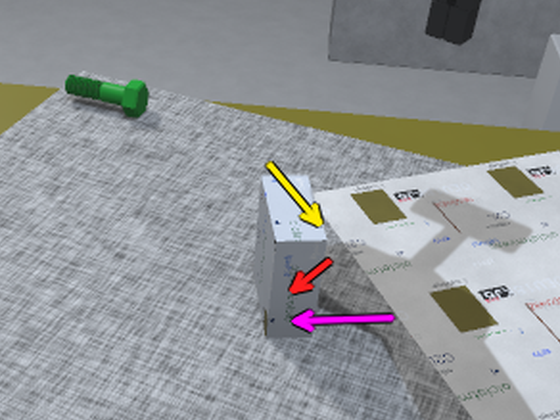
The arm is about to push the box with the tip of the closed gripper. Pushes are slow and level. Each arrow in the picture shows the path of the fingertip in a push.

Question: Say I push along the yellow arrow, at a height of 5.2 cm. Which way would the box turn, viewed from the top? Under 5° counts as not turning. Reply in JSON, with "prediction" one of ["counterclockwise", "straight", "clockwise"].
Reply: {"prediction": "clockwise"}
